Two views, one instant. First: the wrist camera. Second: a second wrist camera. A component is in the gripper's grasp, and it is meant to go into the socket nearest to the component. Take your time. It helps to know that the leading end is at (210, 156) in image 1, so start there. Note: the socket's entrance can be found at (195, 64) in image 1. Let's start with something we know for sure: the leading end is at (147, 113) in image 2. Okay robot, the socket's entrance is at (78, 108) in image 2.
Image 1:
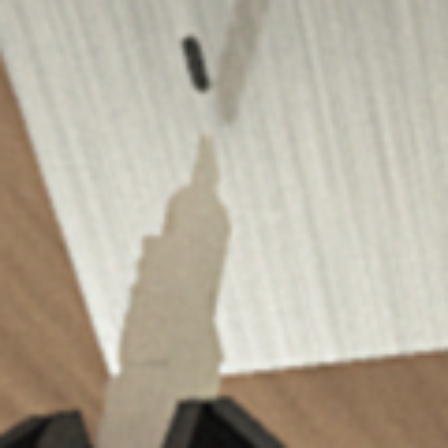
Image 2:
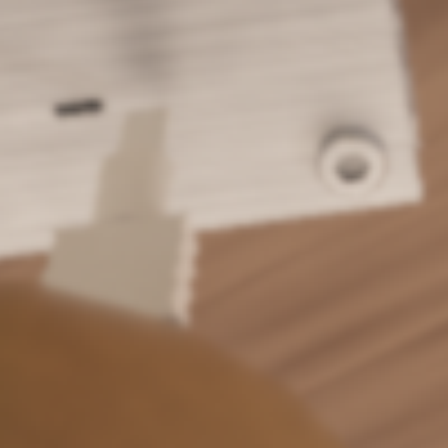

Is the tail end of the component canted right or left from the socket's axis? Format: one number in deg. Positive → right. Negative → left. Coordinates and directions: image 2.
0
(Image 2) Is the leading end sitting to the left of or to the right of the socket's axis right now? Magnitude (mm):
6 mm right
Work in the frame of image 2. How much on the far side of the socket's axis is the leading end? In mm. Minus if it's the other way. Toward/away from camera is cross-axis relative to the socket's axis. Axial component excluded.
-3
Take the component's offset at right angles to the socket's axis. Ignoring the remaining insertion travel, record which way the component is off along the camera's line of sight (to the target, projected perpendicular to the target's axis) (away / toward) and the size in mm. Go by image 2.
Toward, 3 mm
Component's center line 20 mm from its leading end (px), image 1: (182, 307)
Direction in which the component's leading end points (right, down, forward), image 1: [-0.01, -0.69, 0.72]
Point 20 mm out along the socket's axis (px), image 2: (47, 238)
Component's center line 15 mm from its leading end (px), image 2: (130, 210)
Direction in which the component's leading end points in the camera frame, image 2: [-0.02, -0.68, 0.73]
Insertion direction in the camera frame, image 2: [-0.02, -0.68, 0.73]
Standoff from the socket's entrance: 2 mm
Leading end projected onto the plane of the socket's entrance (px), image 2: (150, 100)
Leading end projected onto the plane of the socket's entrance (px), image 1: (213, 140)
